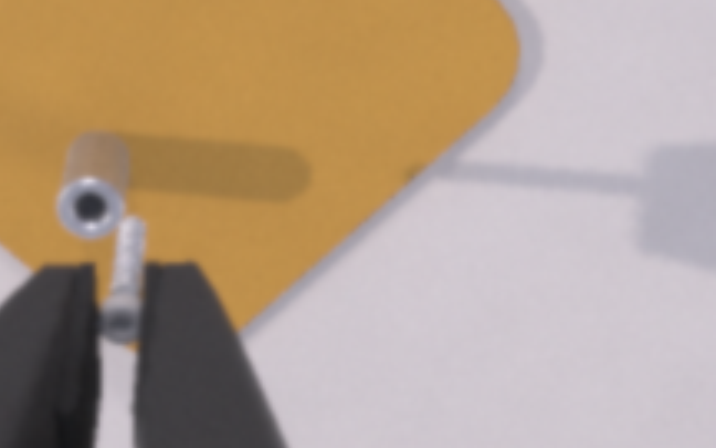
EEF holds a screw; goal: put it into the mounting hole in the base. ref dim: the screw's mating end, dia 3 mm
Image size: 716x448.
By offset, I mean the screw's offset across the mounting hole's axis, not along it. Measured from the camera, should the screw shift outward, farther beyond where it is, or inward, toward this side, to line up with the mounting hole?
Outward
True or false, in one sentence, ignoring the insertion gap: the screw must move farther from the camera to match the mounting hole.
True, it must move farther from the camera.
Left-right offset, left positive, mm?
-5 mm
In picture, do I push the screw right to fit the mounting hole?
No
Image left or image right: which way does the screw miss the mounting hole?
Image right
